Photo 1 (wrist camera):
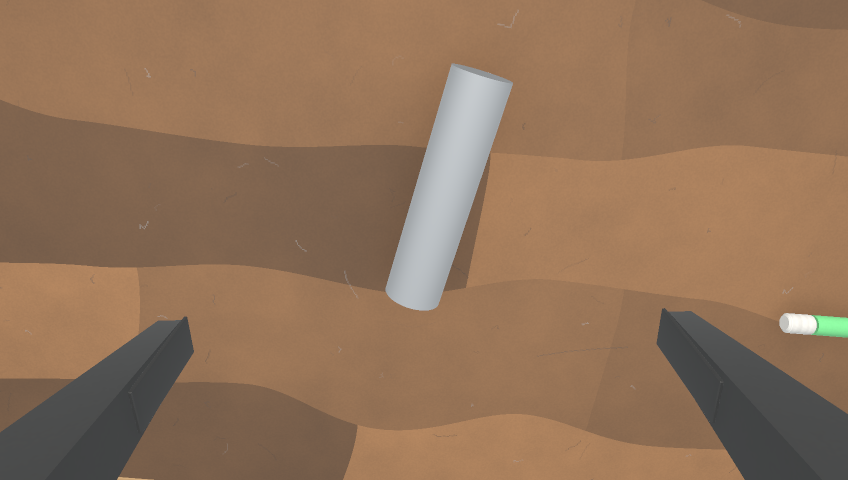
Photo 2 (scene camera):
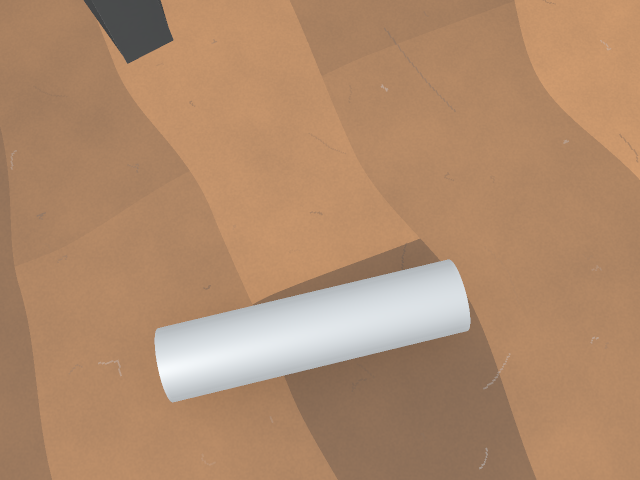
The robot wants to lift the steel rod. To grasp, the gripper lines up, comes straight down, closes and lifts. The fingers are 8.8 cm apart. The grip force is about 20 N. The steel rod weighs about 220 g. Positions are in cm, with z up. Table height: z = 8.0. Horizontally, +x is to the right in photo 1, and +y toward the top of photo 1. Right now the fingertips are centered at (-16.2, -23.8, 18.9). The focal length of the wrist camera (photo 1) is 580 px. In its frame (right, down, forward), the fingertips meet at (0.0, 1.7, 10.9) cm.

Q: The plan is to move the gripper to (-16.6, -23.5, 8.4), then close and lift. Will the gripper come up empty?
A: No

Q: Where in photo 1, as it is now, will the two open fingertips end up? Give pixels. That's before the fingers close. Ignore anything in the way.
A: (283, 168) and (533, 164)

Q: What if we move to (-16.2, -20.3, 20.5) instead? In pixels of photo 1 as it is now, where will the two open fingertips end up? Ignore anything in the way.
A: (106, 178) and (745, 167)

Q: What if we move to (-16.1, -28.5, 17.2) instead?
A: (246, 462) and (605, 456)

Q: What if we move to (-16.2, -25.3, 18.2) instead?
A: (214, 379) and (635, 371)
